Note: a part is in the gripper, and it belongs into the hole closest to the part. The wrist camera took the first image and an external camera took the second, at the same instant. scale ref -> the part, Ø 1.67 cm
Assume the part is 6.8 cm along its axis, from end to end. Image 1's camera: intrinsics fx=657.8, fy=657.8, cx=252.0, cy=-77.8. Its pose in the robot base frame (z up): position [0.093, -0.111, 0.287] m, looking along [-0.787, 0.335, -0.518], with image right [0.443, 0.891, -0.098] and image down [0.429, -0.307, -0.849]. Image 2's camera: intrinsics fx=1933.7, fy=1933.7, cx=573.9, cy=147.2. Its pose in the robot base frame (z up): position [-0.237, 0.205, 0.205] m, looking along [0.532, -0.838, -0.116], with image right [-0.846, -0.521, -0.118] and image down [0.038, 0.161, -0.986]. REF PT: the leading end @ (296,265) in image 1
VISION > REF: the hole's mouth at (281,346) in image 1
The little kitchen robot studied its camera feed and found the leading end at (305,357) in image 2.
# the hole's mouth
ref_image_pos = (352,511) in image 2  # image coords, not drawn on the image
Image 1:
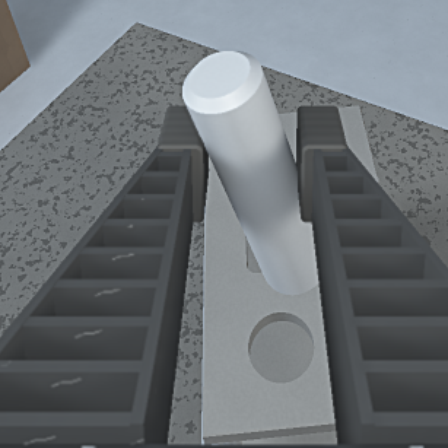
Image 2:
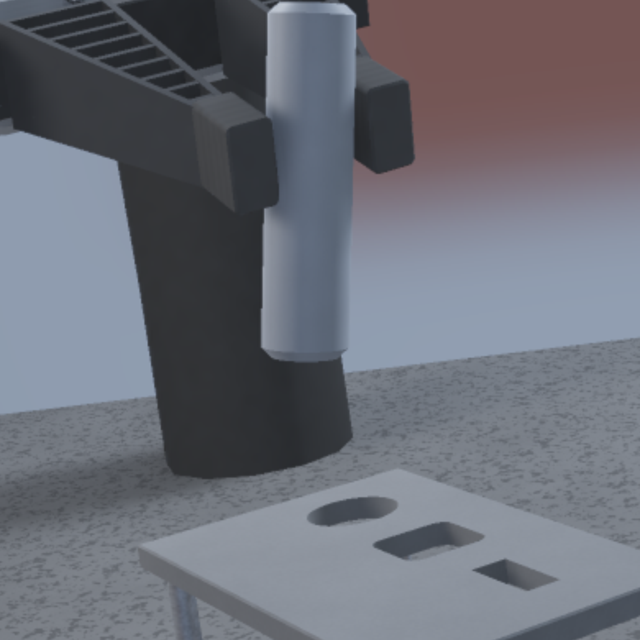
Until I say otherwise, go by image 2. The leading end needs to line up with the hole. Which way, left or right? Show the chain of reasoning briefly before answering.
Leading end at (305,357), hole at (352,511)
Gap along the axis ≈ 32.9 mm
Pushed straight in, it lands at (328,522)
Its miss has a component of 25.8 px left
Scale that way ≈ 5.18 px/mm
Offset = 25.8 / 5.18 = 5.0 mm
=> Right
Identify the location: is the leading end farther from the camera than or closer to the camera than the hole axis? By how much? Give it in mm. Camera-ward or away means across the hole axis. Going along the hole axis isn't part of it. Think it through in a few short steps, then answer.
Image 2: leading end at (305,357), hole at (352,511)
Image 1: leading end at (296,265), hole at (281,346)
Let g be the gap along the axis, d the offset away from image 2's camera, and s the offset to the right in image 2
s ≈ -5.0 mm
In image 2 it looks 30.2 mm out along the axis: 0.96 g + 0.28 d = 30.2
In image 1 it looks 16.1 mm out along the axis: 0.44 g - 0.78 d + 0.44 s = 16.1
Solving: g = 32.9 mm, d = -4.9 mm
=> Closer, 4.9 mm
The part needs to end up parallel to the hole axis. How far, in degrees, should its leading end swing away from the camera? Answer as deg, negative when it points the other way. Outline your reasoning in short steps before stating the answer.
If it were straight, the part would be seen about 78° from end-on
It's seen about 82° from end-on
Its tail end leans 82 - 78 = 4° farther from the camera, so its leading end points closer to the camera
=> 4
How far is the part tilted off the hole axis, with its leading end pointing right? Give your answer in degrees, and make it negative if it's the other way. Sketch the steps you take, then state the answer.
Leading end at (305,357)
50 mm back along its center line: (310,96)
If it were straight, that would be at (269,99)
The difference has a component of 40.8 px right
At about 5.32 px/mm, that's 40.8 / 5.32 = 7.7 mm
Its tail end leans asin(7.7 / 50) = 9° that way, so its leading end points left
=> -9
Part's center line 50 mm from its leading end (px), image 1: (242,132)
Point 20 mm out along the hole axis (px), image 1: (275,306)
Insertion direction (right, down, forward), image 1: [0.10, 0.85, 0.52]
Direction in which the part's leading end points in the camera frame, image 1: [0.26, 0.82, 0.50]
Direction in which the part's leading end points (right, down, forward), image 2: [-0.02, 1.00, 0.03]
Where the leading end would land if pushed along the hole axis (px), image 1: (304,334)
